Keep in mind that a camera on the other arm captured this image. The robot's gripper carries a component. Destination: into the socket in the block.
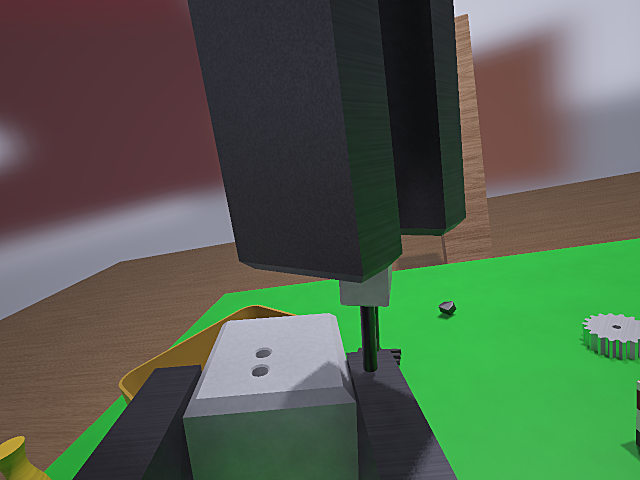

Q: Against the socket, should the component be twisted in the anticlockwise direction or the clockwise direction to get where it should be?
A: anticlockwise

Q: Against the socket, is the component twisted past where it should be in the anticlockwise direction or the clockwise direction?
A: clockwise

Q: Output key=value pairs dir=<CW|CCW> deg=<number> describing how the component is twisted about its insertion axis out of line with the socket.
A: dir=CW deg=17

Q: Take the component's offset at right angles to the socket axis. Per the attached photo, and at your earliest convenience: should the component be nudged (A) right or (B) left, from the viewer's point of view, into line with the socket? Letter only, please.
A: B

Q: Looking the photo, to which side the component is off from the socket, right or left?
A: Right

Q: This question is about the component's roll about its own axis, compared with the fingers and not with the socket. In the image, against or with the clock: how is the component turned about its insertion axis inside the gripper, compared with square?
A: against the clock

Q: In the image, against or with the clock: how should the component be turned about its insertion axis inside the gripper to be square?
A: with the clock

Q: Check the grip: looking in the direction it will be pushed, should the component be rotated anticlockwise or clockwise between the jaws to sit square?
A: It should be rotated clockwise between the jaws.

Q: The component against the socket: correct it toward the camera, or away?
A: away
